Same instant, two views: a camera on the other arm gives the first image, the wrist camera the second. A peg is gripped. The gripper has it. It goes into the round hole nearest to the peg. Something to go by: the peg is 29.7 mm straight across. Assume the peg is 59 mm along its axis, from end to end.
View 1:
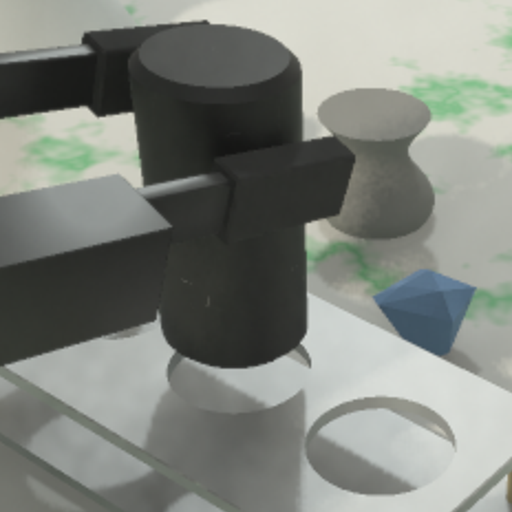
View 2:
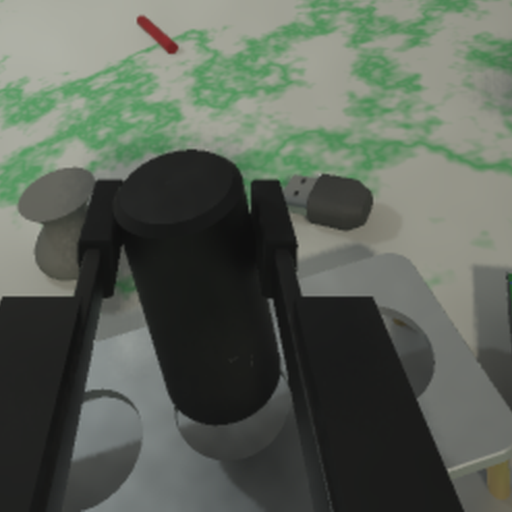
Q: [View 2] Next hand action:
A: It's lined up and straight, so slide it straight in.
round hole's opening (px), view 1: [239, 367]
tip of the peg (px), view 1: [236, 331]
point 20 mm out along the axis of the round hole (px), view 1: [229, 289]
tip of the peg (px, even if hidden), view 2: [224, 373]
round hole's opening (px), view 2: [231, 399]
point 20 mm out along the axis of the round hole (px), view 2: [215, 345]
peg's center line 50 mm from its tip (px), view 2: [183, 216]
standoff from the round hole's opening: 10 mm
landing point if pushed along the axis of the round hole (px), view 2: [231, 398]
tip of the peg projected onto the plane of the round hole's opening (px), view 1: [240, 367]
